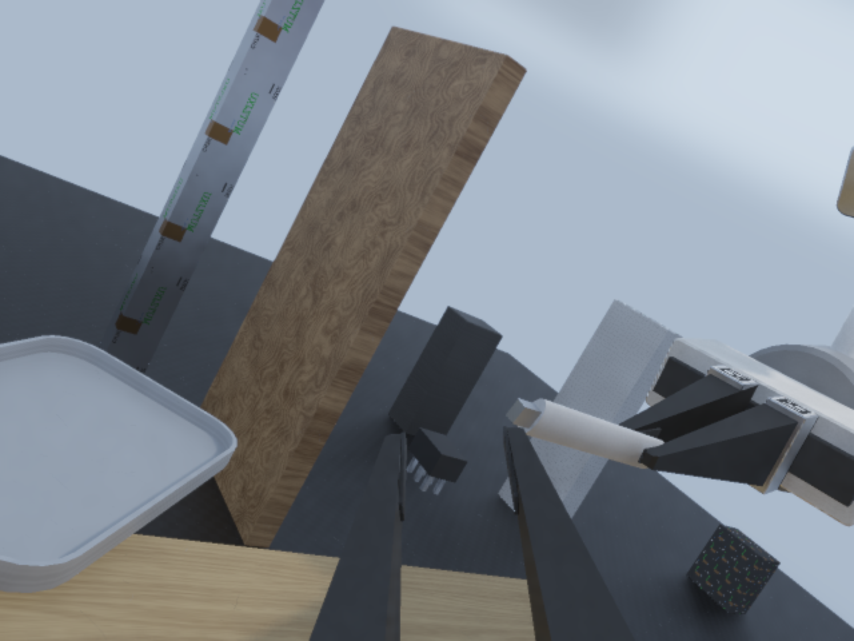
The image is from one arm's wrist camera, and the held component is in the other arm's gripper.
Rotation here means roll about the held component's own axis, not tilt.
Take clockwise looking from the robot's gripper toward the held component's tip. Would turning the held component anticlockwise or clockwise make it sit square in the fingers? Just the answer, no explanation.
Clockwise

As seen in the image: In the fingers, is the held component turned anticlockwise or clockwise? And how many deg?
Clockwise, 11°

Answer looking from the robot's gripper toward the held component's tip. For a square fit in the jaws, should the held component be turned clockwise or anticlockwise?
Clockwise

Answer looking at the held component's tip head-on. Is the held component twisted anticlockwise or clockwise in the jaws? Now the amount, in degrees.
Clockwise, 11°
